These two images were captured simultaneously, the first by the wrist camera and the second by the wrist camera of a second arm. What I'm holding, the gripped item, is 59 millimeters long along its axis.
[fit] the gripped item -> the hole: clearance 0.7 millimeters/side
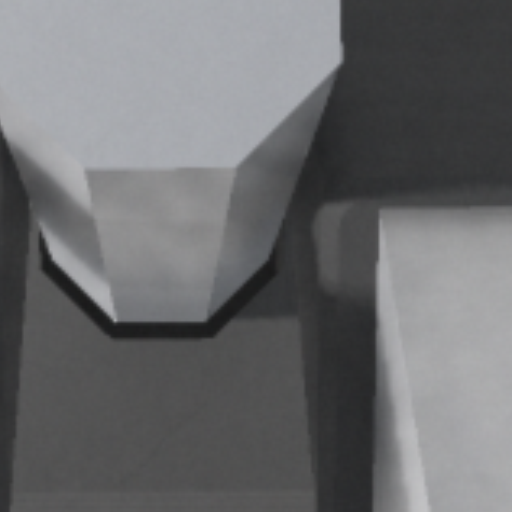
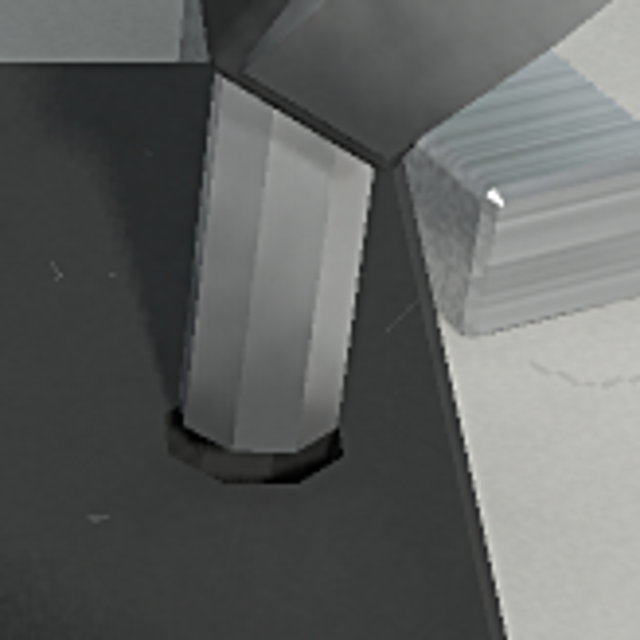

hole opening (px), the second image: (253, 435)

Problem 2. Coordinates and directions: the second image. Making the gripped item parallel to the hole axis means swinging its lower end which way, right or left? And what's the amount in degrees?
0°
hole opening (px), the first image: (161, 218)
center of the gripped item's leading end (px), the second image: (257, 409)
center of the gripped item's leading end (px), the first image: (160, 215)
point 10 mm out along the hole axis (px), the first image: (161, 193)
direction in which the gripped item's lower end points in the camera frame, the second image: [0.02, 0.75, 0.66]
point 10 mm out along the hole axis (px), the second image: (270, 293)
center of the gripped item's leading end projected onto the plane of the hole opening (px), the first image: (160, 220)
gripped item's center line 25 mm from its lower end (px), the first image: (159, 146)

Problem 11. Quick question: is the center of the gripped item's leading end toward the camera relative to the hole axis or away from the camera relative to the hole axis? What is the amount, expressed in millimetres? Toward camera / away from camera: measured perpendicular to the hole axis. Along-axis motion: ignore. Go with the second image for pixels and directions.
0 mm

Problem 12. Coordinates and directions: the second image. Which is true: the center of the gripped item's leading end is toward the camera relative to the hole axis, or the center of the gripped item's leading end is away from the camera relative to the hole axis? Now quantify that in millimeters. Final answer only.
0 mm
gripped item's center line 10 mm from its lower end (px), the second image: (275, 266)
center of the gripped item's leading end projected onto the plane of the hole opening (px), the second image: (254, 435)
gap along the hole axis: 2 mm

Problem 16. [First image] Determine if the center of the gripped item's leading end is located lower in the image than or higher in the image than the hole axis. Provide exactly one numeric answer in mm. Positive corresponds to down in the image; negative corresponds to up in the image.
0
